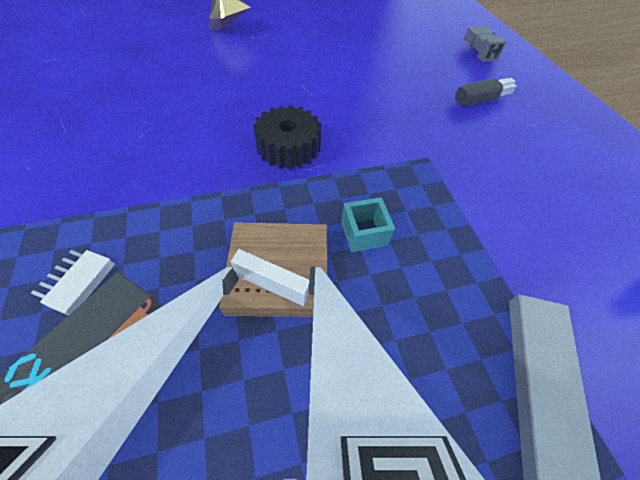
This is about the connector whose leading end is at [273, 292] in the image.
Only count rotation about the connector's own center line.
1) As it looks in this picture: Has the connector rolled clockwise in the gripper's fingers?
yes
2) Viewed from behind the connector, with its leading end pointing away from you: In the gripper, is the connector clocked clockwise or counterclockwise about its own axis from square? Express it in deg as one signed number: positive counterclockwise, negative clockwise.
-24
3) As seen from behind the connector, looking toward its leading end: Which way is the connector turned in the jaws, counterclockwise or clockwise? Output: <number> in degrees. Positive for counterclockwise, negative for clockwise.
-24
